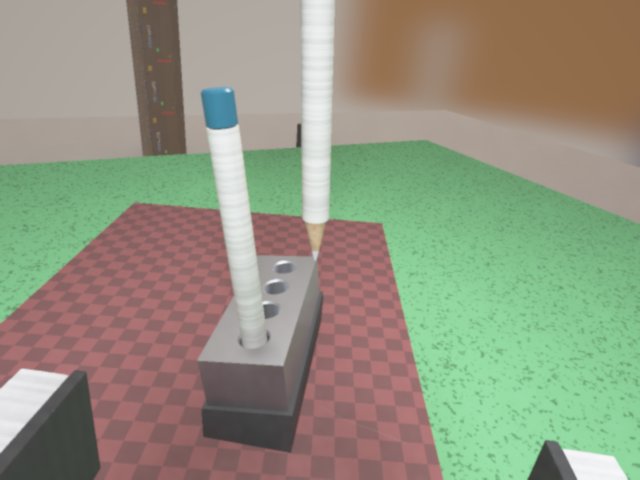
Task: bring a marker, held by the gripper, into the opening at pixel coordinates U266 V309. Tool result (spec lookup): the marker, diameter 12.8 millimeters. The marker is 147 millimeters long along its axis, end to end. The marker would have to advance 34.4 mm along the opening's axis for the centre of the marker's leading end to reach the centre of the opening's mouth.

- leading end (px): [315, 259]
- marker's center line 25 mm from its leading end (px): [315, 214]
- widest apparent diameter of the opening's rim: 27 px
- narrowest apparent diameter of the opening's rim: 15 px
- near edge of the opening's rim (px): [266, 317]
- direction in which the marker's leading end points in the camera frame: [-0.01, 0.88, 0.47]
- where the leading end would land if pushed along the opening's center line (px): [318, 316]
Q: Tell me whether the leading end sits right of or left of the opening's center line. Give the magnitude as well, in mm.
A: 28.1 mm right
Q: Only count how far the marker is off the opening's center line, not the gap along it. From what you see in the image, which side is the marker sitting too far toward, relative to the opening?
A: The right
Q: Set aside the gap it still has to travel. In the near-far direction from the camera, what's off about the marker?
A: It's too near the camera.
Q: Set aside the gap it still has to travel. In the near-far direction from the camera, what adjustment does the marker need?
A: Move it farther from the camera.
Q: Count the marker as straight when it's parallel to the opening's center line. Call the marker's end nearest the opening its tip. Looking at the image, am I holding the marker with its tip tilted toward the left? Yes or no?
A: Yes
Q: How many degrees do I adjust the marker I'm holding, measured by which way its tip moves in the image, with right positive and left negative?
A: 3°
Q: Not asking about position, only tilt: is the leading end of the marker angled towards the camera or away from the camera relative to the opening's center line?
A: away
